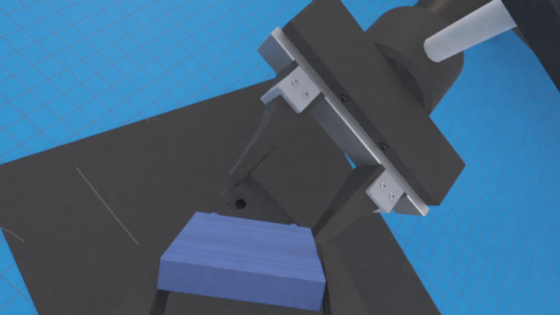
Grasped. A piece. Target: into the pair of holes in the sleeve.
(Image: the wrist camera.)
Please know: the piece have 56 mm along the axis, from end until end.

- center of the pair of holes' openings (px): (266, 230)
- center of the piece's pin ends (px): (253, 222)
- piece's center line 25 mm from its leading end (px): (249, 244)
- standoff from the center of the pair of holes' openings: 3.7 mm
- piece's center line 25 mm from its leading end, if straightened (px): (251, 251)
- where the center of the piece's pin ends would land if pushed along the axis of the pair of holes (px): (253, 219)
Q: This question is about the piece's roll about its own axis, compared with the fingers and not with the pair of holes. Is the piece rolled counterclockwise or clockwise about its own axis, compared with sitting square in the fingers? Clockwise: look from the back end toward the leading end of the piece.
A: clockwise
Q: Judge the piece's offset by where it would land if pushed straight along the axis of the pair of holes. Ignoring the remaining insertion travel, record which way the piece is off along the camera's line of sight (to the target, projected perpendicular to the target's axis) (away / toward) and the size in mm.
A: Toward, 5.6 mm
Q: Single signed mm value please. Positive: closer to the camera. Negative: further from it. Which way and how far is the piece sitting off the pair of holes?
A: 5.6
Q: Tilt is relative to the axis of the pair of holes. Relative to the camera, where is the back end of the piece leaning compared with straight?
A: Toward the camera
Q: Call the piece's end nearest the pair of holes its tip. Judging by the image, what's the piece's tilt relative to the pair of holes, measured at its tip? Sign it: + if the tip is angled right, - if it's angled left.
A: 2°
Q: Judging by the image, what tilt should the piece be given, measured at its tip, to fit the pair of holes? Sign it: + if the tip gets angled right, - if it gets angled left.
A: -2°
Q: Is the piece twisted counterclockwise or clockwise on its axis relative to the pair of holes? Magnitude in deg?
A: 40 degrees counterclockwise
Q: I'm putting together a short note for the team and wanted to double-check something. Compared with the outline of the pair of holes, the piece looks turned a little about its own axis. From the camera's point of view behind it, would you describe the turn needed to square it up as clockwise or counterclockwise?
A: Clockwise
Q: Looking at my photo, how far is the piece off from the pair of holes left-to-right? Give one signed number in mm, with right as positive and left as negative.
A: -6.1 mm
